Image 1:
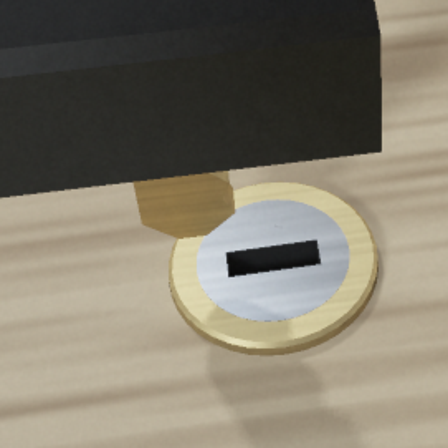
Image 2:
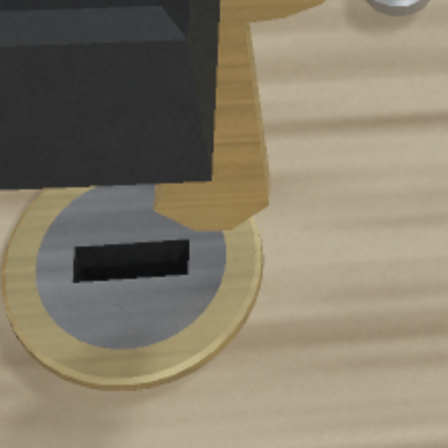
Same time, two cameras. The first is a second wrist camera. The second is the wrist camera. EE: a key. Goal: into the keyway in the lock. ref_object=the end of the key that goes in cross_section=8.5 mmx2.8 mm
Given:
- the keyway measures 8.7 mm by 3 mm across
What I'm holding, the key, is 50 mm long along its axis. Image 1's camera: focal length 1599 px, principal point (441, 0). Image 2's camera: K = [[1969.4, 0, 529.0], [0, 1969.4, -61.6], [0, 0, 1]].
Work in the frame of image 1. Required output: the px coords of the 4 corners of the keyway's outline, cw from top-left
(225, 252), (317, 239), (321, 264), (228, 277)
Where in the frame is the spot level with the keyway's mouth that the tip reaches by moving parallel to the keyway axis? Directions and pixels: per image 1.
(198, 269)
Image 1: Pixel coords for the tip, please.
(192, 224)
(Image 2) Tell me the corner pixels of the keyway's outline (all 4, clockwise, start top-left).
(74, 247), (189, 239), (188, 275), (72, 283)
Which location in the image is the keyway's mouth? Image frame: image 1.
(273, 258)
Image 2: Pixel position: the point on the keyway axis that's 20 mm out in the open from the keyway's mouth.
(89, 130)
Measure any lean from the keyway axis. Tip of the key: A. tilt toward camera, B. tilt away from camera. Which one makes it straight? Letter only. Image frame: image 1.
A
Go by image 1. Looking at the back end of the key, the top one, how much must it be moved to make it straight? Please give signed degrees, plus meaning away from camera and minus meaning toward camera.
+6°
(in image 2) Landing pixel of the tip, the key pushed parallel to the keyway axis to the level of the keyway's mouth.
(224, 254)
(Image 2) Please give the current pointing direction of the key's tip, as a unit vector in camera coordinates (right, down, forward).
[-0.02, 0.66, 0.75]
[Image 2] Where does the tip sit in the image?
(214, 215)
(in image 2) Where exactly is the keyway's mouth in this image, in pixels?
(131, 261)
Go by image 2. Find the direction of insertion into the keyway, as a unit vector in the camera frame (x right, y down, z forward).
[-0.02, 0.58, 0.81]
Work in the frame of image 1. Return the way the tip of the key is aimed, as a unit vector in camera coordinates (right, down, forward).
[-0.02, 0.66, 0.75]
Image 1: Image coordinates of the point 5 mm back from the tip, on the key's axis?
(186, 192)
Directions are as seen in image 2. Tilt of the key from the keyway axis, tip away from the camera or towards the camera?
towards
